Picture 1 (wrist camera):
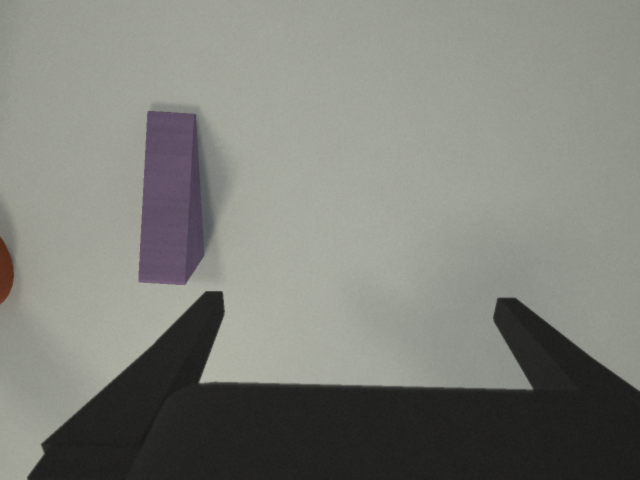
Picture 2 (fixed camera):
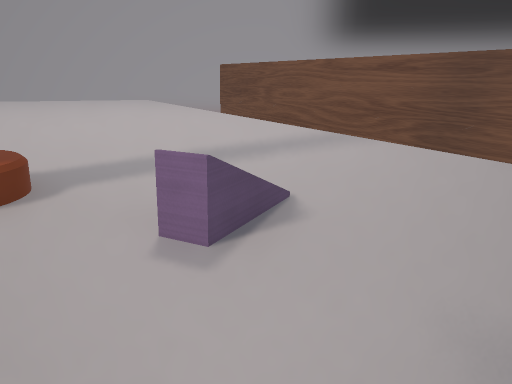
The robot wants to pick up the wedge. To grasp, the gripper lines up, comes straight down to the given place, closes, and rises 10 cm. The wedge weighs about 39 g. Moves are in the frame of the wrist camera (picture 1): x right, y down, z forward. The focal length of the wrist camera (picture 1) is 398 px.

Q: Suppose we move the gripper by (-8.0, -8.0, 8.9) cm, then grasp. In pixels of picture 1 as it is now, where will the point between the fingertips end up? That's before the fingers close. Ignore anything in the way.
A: (180, 114)

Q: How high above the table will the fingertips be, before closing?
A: 1.9 cm

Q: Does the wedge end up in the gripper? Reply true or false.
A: false
